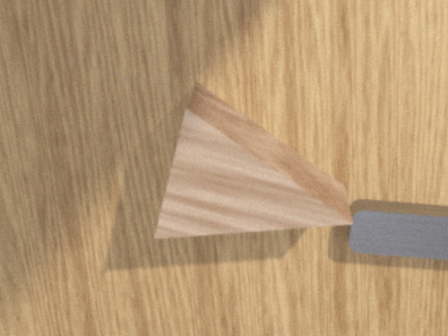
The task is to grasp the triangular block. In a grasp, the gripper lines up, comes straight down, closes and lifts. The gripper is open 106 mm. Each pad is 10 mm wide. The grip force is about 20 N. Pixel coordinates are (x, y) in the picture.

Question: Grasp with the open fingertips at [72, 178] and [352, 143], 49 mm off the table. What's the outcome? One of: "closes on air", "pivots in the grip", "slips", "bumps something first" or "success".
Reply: closes on air
